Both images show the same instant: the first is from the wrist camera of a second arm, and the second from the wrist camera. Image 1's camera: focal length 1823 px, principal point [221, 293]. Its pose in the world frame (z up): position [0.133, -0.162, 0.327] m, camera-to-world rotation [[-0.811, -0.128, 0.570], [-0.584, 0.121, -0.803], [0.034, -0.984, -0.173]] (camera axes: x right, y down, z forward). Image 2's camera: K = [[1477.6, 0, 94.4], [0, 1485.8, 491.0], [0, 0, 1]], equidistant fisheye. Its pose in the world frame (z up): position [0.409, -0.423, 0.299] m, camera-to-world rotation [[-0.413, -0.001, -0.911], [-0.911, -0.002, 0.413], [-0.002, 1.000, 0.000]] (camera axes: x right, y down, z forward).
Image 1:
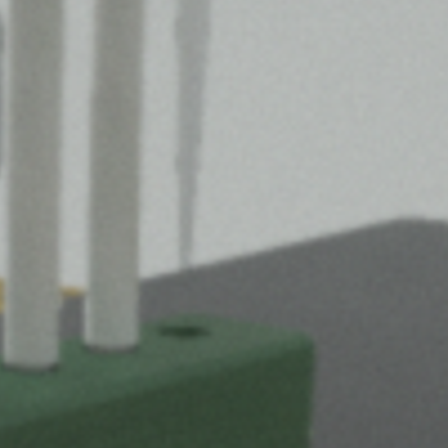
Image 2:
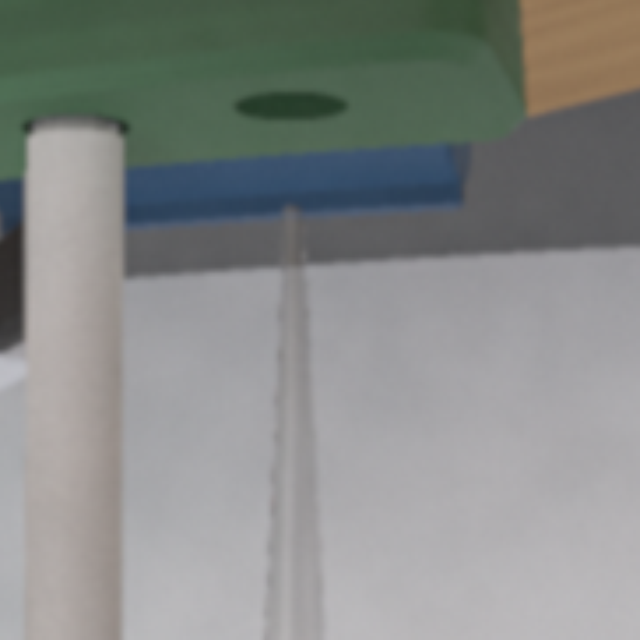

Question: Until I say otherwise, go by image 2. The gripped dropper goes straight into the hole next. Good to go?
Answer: Yes. It's lined up and straight, so slide it straight in.
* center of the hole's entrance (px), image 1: [182, 332]
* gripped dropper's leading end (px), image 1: [184, 282]
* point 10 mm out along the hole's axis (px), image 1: [184, 270]
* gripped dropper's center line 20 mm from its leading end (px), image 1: [188, 157]
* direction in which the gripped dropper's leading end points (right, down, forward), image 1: [-0.04, 0.98, 0.17]
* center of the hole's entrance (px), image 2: [290, 106]
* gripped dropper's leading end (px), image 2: [293, 208]
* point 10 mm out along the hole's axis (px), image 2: [293, 235]
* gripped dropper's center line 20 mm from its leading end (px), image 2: [295, 474]
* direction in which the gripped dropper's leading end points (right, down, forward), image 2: [0.00, -1.00, 0.00]
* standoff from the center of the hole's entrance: 8.0 mm
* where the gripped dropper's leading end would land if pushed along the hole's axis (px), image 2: [291, 106]
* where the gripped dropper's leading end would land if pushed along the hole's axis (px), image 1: [182, 332]
